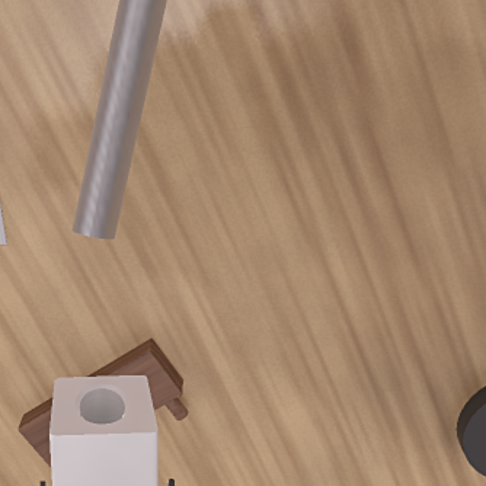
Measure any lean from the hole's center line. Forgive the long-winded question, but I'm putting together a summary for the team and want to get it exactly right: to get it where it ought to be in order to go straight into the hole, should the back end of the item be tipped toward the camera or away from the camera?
Toward
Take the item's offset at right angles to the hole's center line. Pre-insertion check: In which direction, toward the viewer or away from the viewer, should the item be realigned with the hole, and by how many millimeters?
Away from the viewer, 4.6 mm
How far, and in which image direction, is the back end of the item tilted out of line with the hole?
14° to the right
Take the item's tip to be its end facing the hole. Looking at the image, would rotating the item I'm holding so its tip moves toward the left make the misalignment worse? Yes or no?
Yes
